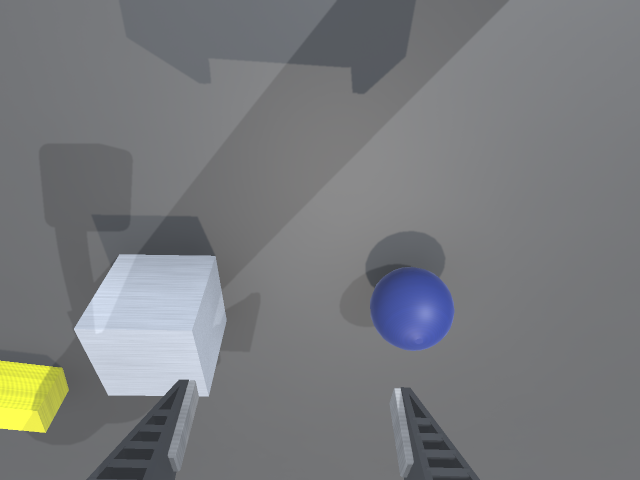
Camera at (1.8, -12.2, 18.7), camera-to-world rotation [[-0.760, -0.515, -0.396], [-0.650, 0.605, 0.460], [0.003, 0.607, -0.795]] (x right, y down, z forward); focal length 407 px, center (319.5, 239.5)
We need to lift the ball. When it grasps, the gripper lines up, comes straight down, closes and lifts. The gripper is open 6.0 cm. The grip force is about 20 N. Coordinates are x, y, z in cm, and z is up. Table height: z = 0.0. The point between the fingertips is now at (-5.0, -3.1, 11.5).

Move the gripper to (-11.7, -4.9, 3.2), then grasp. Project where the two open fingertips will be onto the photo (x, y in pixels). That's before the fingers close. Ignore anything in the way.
(368, 274) and (483, 280)

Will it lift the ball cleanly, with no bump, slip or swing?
No.
